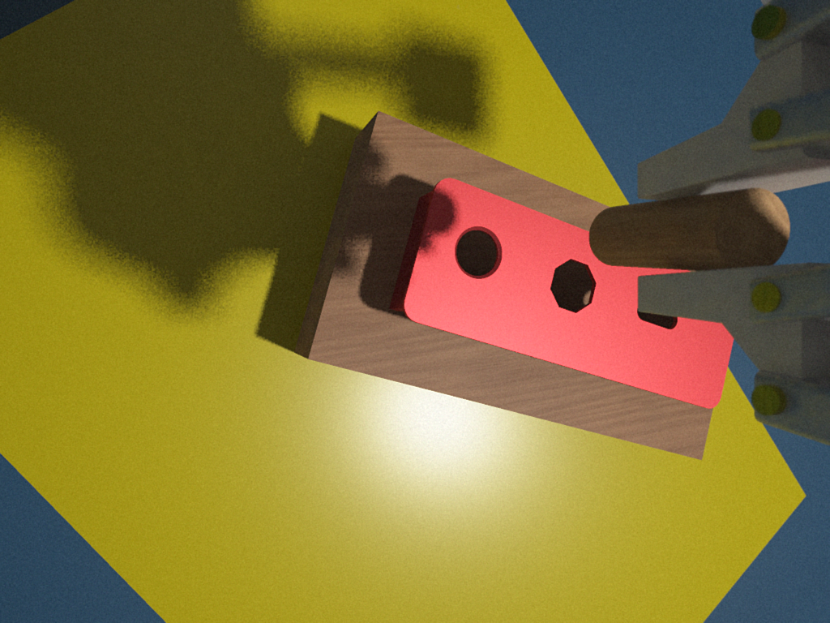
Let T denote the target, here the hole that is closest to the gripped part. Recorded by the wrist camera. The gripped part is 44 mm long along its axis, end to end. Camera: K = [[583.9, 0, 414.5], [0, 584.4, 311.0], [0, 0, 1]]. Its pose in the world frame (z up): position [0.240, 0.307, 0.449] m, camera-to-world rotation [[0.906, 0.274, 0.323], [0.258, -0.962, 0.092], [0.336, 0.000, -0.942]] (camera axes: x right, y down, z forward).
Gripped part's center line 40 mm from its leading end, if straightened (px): [766, 208]
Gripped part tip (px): [616, 236]

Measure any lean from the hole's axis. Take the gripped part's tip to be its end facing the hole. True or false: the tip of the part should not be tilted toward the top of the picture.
True

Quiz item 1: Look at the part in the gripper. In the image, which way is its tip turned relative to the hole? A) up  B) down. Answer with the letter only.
A

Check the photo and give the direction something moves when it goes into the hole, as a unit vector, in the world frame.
[0.00, 0.00, -1.00]
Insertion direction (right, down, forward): [-0.34, 0.00, 0.94]
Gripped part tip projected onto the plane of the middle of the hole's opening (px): [505, 256]
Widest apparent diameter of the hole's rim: 46 px
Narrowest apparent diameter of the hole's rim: 41 px
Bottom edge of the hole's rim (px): [483, 275]
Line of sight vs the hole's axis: 26°

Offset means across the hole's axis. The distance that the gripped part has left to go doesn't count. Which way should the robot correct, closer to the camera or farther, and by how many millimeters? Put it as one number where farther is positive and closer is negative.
-9.2 mm

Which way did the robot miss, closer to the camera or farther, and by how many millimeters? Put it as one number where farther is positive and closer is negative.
+9.2 mm

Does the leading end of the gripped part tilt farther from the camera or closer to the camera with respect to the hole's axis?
Farther

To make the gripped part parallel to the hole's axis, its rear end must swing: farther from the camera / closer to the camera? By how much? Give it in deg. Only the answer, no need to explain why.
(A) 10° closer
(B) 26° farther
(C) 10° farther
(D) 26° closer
C
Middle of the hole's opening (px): [478, 252]
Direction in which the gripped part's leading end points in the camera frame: [-0.19, -0.11, 0.98]

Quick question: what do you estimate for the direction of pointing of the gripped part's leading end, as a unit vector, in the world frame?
[0.12, 0.14, -0.98]

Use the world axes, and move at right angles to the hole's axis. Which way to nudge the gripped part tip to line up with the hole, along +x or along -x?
-x
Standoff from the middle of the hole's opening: 55.3 mm
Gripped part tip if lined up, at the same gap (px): [582, 230]

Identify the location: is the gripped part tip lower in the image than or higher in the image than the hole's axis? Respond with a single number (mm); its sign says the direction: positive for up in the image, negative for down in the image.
-3.0

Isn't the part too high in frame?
No
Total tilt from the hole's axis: 11°
